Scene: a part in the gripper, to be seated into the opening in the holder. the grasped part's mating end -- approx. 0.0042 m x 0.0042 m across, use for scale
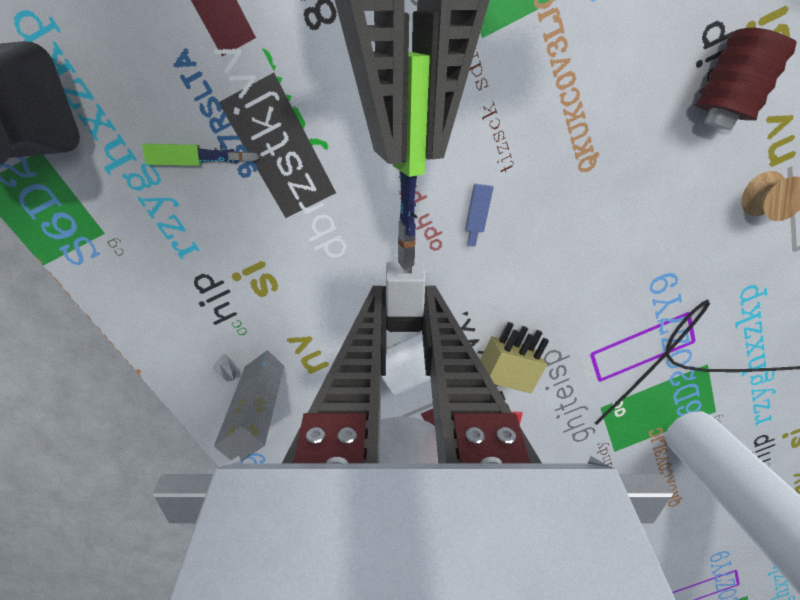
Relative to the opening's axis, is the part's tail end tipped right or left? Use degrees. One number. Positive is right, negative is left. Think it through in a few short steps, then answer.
Leading end at (406, 269)
50 mm back along its center line: (409, 115)
If it were straight, that would be at (409, 115)
The difference has a component of 0.0 px right
At about 3.53 px/mm, that's 0.0 / 3.53 = 0.0 mm
Its tail end leans asin(0.0 / 50) = 0° that way
Final answer: 0
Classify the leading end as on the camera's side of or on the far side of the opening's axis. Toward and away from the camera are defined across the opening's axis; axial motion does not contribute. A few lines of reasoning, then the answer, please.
Leading end at (406, 269), opening at (405, 270)
Gap along the axis ≈ 2.8 mm
Pushed straight in, it lands at (405, 276)
Its miss has a component of 5.8 px towards the camera
Scale that way ≈ 1.43 px/mm
Offset = 5.8 / 1.43 = 4.1 mm
Final answer: camera's side
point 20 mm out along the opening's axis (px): (406, 218)
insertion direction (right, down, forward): [0.00, 0.82, 0.57]
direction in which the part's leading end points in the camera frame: [0.00, 0.82, 0.57]
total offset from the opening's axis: 4.1 mm
